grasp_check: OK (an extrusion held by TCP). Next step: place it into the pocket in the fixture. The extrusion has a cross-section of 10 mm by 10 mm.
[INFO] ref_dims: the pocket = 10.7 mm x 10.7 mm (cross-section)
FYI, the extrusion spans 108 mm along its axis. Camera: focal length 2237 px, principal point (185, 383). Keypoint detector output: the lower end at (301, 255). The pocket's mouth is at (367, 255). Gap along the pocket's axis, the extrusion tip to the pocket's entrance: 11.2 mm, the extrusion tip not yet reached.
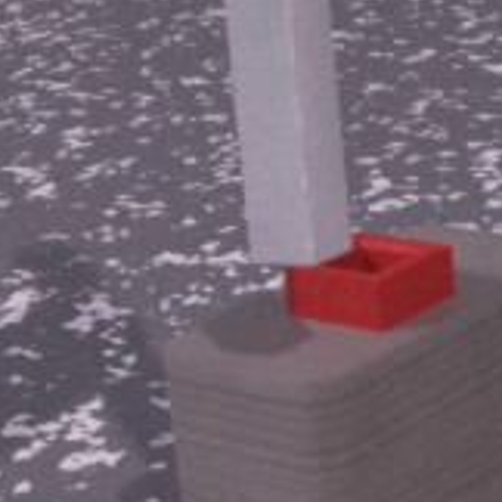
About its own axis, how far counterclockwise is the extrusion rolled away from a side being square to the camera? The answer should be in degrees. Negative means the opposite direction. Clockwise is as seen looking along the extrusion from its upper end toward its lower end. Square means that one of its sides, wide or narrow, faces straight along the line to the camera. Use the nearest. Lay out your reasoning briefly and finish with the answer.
Across its lower end, its midline runs from (270, 254) to (334, 256)
Square to the camera, that would run from (263, 259) to (339, 251)
So it's rolled about 34° clockwise
Answer: -34

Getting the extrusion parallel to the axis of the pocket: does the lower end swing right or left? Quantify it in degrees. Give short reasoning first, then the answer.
Lower end at (301, 255)
30 mm back along its center line: (279, 26)
If it were straight, that would be at (277, 30)
The difference has a component of 1.8 px right
At about 7.88 px/mm, that's 1.8 / 7.88 = 0.2 mm
Its upper end leans asin(0.2 / 30) = 0° that way
Answer: 0°

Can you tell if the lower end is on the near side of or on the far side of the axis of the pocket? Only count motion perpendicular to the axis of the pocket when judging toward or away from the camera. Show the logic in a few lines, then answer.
Lower end at (301, 255), pocket at (367, 255)
Gap along the axis ≈ 11.2 mm
Pushed straight in, it lands at (310, 335)
Its miss has a component of 73.1 px to the near side
Scale that way ≈ 2.32 px/mm
Offset = 73.1 / 2.32 = 31.5 mm
Answer: Near side

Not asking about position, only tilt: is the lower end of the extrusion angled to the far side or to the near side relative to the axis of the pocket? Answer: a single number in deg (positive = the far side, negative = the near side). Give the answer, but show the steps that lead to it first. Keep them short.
If it were straight, the extrusion would be seen about 72° from end-on
It's seen about 78° from end-on
Its upper end leans 78 - 72 = 6° to the far side, so its lower end points to the near side
Answer: -6

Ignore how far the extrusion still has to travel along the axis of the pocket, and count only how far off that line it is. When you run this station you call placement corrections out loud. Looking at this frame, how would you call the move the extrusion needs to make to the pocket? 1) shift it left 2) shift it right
2

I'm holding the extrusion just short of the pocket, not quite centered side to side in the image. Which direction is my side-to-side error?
Leftward.
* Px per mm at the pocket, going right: 6.9
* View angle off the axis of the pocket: 72°
